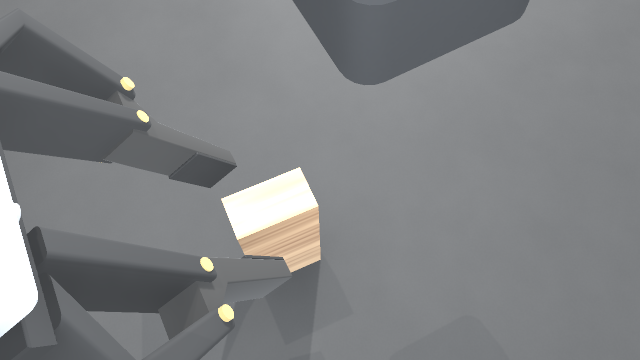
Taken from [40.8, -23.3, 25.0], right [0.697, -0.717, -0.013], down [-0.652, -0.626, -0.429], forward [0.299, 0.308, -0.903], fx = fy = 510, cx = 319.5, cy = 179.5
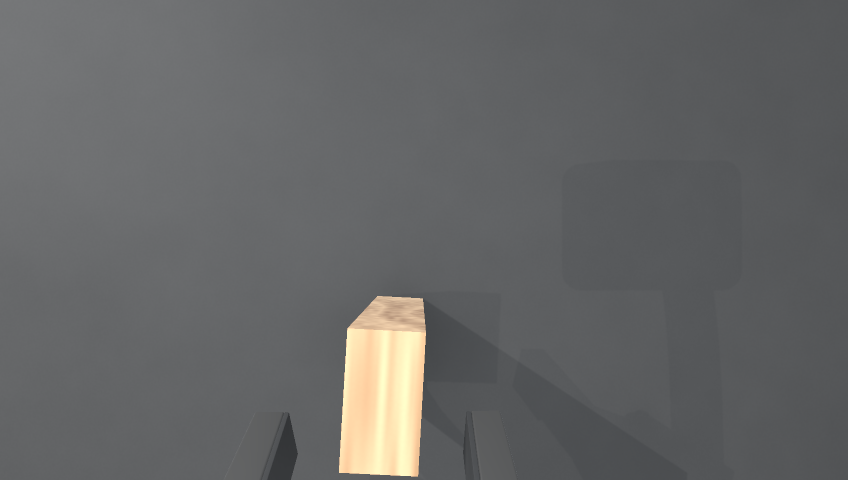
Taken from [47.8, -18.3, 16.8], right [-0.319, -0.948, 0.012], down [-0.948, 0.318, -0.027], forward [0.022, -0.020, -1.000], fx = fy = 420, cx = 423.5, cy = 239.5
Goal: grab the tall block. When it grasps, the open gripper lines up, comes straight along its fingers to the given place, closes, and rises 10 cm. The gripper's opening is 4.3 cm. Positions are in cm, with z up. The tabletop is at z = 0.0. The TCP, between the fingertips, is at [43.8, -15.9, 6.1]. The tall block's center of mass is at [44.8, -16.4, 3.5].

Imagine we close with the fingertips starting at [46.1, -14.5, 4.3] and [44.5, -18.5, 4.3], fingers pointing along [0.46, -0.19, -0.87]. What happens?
It's held firmly, and lifts cleanly.
